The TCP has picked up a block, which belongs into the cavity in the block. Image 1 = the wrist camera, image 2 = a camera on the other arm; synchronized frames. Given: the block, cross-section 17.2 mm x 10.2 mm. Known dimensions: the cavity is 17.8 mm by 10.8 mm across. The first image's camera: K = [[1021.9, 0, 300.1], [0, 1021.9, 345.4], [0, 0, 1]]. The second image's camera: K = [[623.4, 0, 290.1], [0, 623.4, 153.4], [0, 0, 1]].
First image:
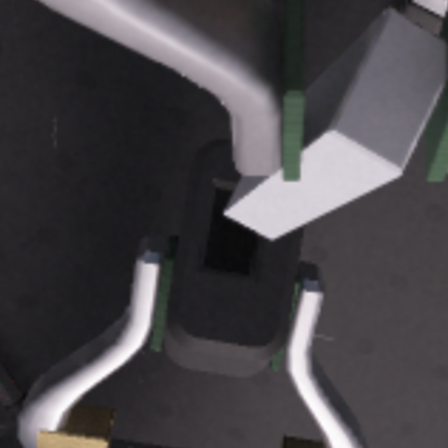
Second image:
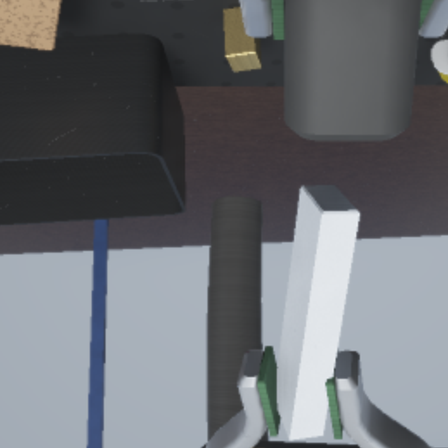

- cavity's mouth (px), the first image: (235, 229)
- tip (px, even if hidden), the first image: (267, 186)
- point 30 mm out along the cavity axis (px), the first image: (249, 188)
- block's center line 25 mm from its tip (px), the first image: (300, 161)
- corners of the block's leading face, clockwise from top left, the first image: (265, 136), (307, 160), (270, 236), (226, 212)
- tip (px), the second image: (329, 197)
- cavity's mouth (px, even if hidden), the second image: (347, 98)
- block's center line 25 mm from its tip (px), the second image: (317, 280)
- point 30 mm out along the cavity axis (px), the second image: (342, 206)
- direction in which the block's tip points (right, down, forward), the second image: [0.11, -0.94, -0.33]
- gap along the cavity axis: 28.3 mm
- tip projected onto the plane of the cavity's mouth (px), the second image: (332, 95)
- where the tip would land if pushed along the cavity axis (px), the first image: (252, 225)
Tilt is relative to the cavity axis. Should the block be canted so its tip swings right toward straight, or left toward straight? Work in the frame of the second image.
Left
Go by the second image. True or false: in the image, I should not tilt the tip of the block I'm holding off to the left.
False
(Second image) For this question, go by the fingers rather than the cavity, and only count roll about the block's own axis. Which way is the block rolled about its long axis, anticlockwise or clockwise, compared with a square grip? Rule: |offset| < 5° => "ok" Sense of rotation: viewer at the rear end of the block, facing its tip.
clockwise
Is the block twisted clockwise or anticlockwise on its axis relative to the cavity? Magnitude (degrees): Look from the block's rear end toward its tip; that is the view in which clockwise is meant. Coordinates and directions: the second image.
17° clockwise
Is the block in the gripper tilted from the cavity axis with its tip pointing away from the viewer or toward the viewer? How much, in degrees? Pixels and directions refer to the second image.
7° away
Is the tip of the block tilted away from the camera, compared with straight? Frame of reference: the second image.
Yes
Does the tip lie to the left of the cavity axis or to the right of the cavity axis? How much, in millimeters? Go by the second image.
3.5 mm left
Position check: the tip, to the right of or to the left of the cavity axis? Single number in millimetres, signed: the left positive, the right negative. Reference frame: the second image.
3.5
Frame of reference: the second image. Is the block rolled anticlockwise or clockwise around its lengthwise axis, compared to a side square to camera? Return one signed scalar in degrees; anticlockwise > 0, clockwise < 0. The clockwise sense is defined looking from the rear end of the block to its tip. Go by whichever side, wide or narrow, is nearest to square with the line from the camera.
-24
